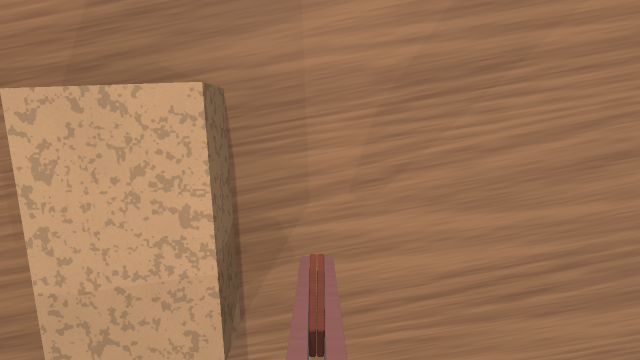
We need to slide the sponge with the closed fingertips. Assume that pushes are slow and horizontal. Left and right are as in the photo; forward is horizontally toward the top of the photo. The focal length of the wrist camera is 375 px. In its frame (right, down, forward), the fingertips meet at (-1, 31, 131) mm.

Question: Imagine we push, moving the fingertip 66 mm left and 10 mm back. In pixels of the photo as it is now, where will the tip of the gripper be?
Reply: (130, 294)

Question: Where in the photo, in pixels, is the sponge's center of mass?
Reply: (138, 223)

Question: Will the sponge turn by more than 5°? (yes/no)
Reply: yes

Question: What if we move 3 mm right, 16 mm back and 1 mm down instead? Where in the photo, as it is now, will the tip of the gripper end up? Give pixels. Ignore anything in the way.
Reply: (326, 309)

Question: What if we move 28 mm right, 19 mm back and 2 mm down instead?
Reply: (394, 316)

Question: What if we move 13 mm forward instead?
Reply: (316, 232)

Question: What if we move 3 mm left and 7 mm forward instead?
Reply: (308, 248)
